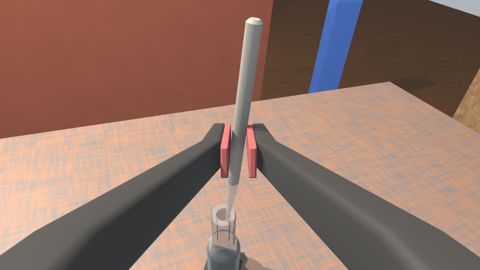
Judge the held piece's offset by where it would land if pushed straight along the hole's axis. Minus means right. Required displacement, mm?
1.8 mm

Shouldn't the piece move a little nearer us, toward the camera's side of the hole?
No

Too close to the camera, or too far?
Too close.

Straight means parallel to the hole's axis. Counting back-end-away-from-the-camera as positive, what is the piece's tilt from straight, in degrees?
11 degrees

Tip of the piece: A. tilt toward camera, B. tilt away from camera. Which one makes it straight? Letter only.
B

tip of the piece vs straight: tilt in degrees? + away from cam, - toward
-11°

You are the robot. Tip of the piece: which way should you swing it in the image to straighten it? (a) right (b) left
a
